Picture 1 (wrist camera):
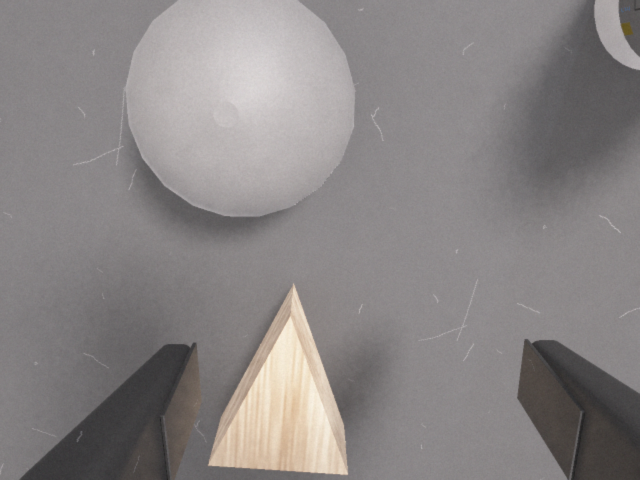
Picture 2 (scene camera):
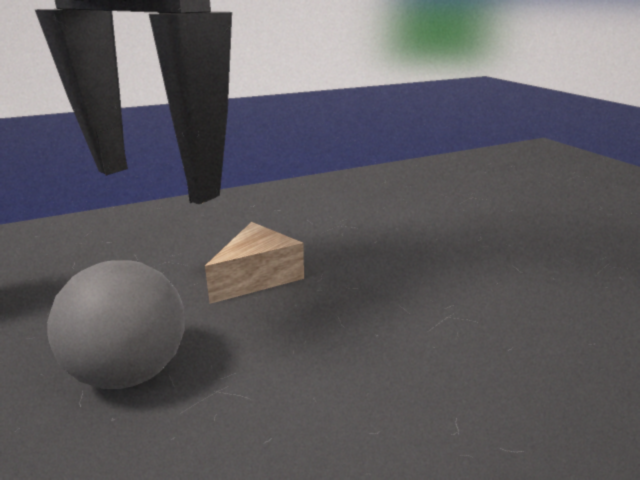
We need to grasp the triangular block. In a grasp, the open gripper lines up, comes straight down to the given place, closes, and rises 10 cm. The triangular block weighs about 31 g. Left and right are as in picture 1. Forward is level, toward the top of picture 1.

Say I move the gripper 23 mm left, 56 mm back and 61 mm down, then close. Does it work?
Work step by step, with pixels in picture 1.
Open fingertips: [183, 413] and [383, 411]
Their height above the table: 24 mm
Way in: clear.
The fingers overlap it by 6 mm from their tips.
Width at the pads: 42 mm
Once gripped, the pads press on it about 20° from head-on.
Weight: about 31 g
Center of mass: [284, 398], 1 mm horizontally from the middle of where it's gripped
The pads can hold that.
Answer: Yes

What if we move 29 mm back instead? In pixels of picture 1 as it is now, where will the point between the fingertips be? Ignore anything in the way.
[357, 470]

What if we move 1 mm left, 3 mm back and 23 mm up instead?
[365, 447]
